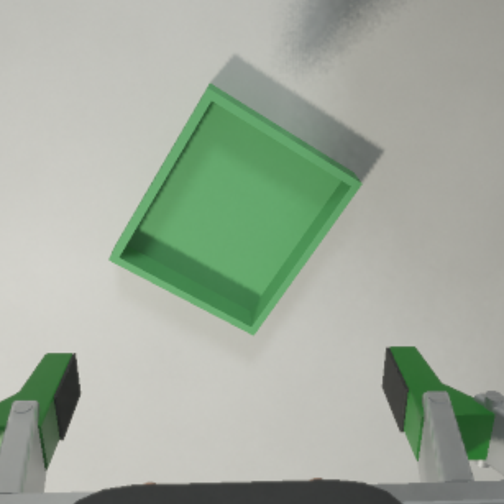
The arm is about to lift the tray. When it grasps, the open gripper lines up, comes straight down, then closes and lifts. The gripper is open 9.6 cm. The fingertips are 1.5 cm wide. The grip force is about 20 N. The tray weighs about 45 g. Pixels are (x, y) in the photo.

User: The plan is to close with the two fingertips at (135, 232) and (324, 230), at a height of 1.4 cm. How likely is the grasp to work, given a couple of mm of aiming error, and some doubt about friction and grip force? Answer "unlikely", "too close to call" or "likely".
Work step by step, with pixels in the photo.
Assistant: Way in: a finger hits the tray at (328, 219).
Answer: unlikely
